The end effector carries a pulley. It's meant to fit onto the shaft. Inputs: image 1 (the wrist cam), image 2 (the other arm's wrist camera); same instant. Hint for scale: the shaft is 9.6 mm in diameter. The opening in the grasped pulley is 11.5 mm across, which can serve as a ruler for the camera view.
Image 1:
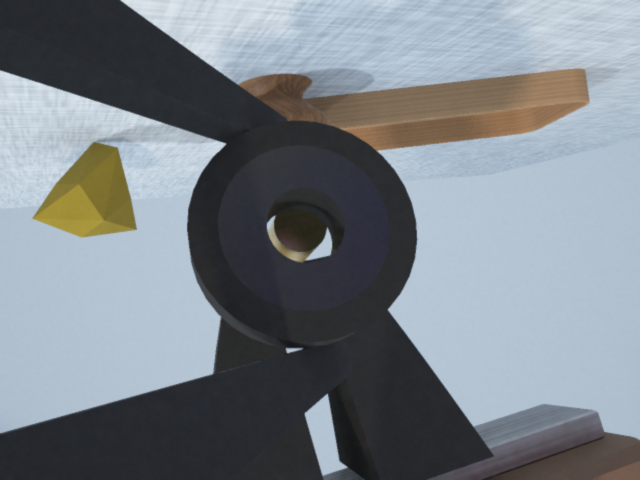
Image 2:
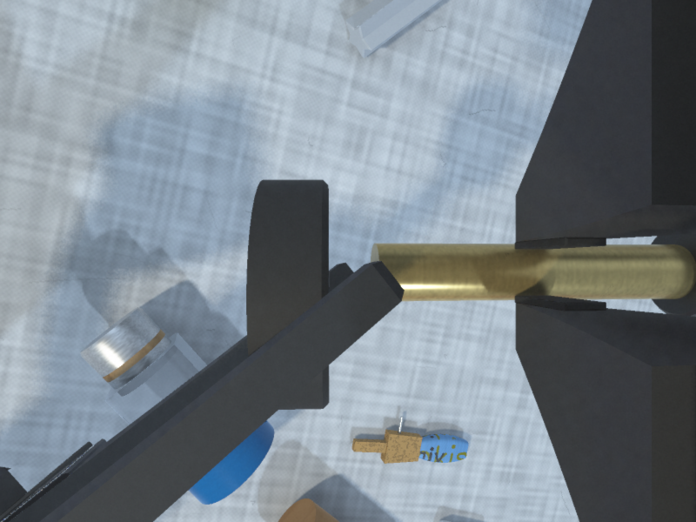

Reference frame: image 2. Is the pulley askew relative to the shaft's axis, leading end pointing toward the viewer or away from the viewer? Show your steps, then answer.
If it were straight, the pulley would be seen about 86° from end-on
It's seen about 90° from end-on
Its back end leans 90 - 86 = 4° away from the viewer, so its leading end points toward the viewer
Answer: Toward
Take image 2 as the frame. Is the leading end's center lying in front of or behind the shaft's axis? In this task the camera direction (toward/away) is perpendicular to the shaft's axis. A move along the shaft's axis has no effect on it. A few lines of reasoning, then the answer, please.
Image 2: leading end at (328, 292), shaft at (374, 272)
Image 1: leading end at (297, 242), shaft at (300, 225)
Let g be the gap along the axis, d the offset away from image 2's camera, and s the offset downward in image 2
s ≈ 3.2 mm
In image 2 it looks 6.9 mm out along the axis: 0.99 g + 0.16 d = 6.9
In image 1 it looks 1.1 mm across the axis (right is positive): -0.76 d - 0.65 s = 1.1
Solving: g = 7.6 mm, d = -4.2 mm
Answer: In front
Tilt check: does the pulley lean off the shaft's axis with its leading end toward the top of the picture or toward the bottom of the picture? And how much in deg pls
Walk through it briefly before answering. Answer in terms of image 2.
Leading end at (328, 292)
10 mm back along its center line: (262, 293)
If it were straight, that would be at (262, 293)
The difference has a component of 0.0 px toward the top of the picture
At about 6.66 px/mm, that's 0.0 / 6.66 = 0.0 mm
Its back end leans asin(0.0 / 10) = 0° that way
Answer: 0 degrees
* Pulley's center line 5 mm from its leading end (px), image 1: (301, 233)
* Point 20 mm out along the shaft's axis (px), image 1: (324, 191)
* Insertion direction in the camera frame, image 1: [-0.20, 0.24, 0.95]
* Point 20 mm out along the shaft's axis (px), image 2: (249, 272)
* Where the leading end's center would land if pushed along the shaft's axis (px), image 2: (379, 292)
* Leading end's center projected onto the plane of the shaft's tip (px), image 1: (289, 252)
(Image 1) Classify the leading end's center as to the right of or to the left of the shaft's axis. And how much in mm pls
1.9 mm left
